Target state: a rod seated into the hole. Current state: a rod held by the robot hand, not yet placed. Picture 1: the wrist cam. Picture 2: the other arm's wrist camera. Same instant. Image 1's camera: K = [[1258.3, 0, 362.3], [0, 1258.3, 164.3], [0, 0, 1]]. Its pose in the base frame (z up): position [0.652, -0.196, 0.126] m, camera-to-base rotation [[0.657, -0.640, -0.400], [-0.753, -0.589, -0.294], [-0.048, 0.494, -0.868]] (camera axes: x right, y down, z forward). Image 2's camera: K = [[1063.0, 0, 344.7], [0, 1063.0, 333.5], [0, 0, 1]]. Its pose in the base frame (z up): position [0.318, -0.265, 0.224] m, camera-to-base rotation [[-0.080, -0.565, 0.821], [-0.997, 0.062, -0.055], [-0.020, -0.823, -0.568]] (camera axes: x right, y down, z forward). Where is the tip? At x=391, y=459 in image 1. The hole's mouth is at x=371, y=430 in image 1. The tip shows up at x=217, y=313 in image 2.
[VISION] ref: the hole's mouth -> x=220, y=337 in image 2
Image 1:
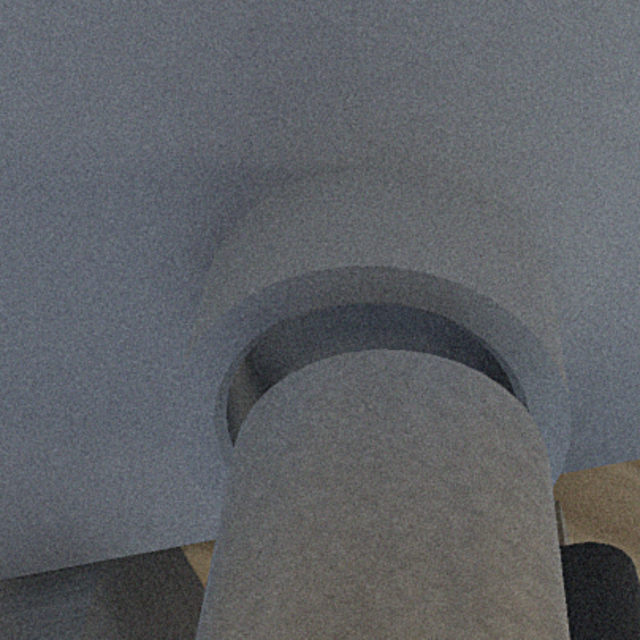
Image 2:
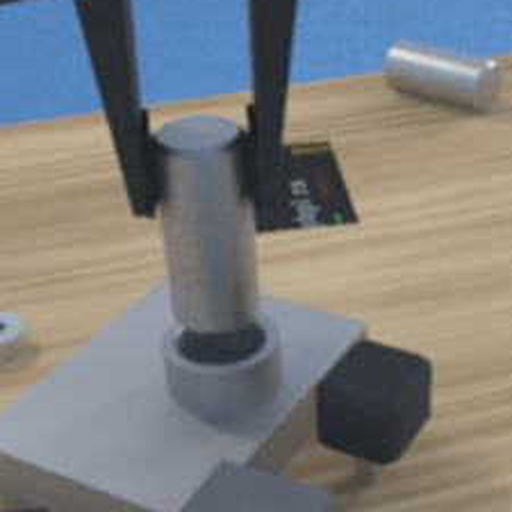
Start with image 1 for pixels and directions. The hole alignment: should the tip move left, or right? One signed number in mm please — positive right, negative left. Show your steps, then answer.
Tip at x=391, y=459, hole at x=371, y=430
Gap along the axis ≈ 6.8 mm
Pushed straight in, it lands at x=393, y=407
Its miss has a component of 20.4 px right
Scale that way ≈ 10.9 px/mm
Offset = 20.4 / 10.9 = 1.9 mm
Final answer: -1.9
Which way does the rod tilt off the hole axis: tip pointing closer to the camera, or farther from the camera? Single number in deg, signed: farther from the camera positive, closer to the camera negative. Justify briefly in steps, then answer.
If it were straight, the rod would be seen about 43° from end-on
It's seen about 43° from end-on
Its tail end leans 43 - 43 = 0°
Final answer: 0
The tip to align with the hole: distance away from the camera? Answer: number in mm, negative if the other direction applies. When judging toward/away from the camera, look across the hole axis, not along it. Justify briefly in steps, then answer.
Image 1: tip at x=391, y=459, hole at x=371, y=430
Image 2: tip at x=217, y=313, hole at x=220, y=337
Let g be the gap along the axis, d the offset away from image 1's camera, and s the offset to the right in image 1
s ≈ 1.9 mm
In image 1 it looks 2.4 mm out along the axis: 0.66 g + 0.75 d - 0.01 s = 2.4
In image 2 it looks 7.6 mm out along the axis: 0.83 g - 0.46 d + 0.32 s = 7.6
Solving: g = 6.9 mm, d = -2.8 mm
Final answer: 2.8
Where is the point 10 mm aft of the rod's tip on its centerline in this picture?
x=387, y=547
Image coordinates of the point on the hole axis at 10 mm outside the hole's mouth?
x=366, y=509
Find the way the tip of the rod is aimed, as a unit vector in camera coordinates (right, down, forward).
[0.05, -0.49, 0.87]
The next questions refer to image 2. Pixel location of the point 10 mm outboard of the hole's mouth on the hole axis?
x=217, y=310
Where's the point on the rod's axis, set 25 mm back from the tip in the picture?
x=209, y=242
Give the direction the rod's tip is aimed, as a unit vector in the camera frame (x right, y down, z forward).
[0.02, 0.82, 0.57]
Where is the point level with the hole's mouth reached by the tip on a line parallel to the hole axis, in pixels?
x=219, y=331
